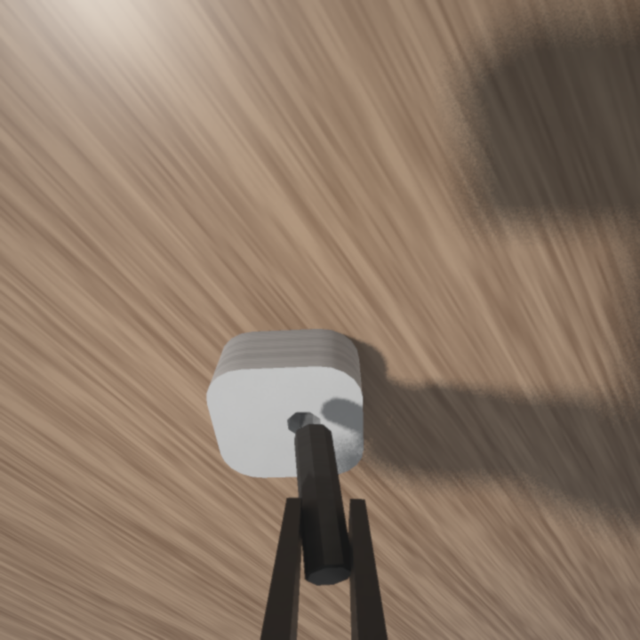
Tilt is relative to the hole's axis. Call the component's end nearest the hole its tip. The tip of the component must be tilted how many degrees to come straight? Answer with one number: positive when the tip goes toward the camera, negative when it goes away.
-7°
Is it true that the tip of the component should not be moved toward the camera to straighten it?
Yes
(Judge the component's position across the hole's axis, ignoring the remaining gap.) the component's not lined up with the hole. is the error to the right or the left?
to the right
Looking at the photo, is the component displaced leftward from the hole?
No
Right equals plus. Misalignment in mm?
2.5 mm
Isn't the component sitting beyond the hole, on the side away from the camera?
No
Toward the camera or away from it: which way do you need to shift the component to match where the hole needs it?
Away
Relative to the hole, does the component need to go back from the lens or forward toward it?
Back from the lens, 9.2 mm.
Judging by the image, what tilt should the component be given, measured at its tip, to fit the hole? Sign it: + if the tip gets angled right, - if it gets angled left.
8°
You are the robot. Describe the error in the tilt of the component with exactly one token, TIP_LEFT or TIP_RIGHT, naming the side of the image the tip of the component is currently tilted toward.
TIP_LEFT
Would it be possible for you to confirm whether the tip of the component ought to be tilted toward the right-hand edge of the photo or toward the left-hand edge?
It ought to be tilted toward the right-hand edge.
